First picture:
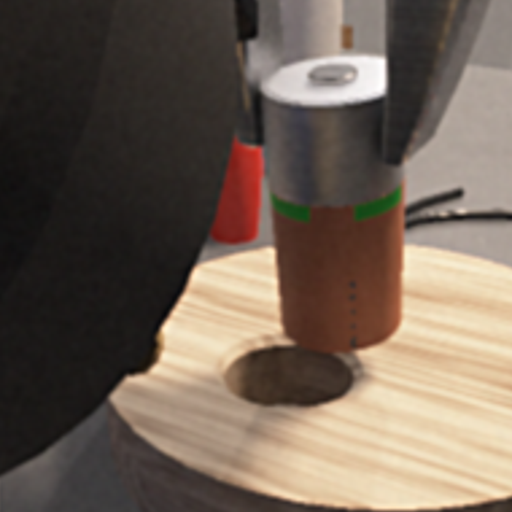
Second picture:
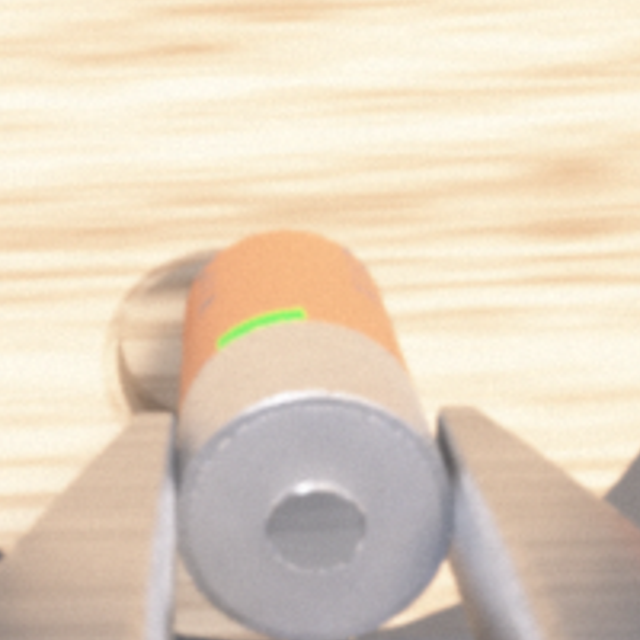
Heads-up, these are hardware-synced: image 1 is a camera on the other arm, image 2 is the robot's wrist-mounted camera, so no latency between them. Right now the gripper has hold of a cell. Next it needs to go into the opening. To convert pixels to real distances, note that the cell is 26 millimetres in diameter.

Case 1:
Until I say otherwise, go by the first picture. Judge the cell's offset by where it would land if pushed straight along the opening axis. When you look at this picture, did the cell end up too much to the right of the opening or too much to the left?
right
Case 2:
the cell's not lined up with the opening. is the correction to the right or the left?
to the left
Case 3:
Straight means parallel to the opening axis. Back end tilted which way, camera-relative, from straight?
Toward the camera.
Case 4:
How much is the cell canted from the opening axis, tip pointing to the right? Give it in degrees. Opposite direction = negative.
5
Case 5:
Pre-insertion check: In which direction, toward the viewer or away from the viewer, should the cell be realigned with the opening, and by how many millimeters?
Toward the viewer, 3.5 mm
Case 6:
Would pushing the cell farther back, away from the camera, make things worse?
Yes
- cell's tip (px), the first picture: (341, 320)
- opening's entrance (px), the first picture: (289, 368)
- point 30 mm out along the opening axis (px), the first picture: (291, 237)
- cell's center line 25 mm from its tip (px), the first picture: (337, 210)
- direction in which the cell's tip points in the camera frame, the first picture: [0.10, 0.76, 0.65]
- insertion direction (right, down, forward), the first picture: [0.01, 0.81, 0.59]
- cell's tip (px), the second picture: (284, 324)
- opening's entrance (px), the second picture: (220, 364)
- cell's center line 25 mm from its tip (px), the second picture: (297, 407)
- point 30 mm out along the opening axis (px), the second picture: (231, 440)
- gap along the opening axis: 10.2 mm
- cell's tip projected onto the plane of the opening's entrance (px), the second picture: (277, 305)
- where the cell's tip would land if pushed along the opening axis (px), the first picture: (338, 361)
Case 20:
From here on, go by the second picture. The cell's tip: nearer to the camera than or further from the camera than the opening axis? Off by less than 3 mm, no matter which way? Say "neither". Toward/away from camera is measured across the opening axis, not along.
nearer
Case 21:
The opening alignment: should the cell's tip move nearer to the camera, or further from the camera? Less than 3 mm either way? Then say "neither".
further
